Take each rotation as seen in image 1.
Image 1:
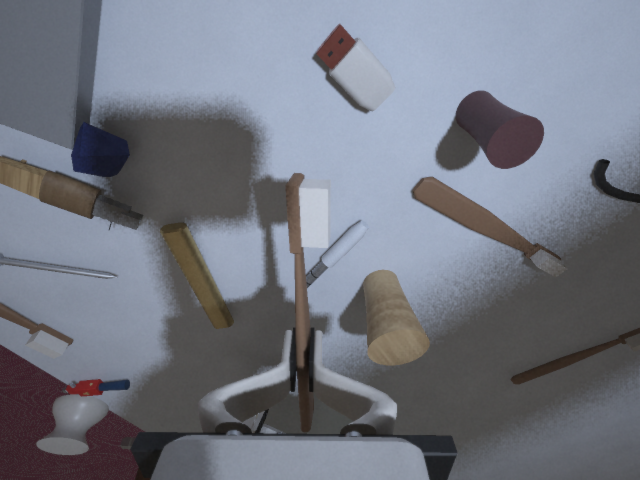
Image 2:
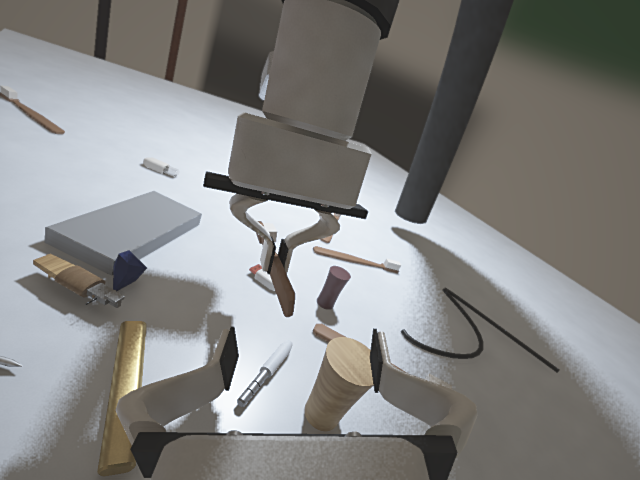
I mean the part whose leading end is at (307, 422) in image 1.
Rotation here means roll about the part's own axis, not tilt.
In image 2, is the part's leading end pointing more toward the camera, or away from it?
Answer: Toward
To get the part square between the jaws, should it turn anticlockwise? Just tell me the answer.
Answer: Yes
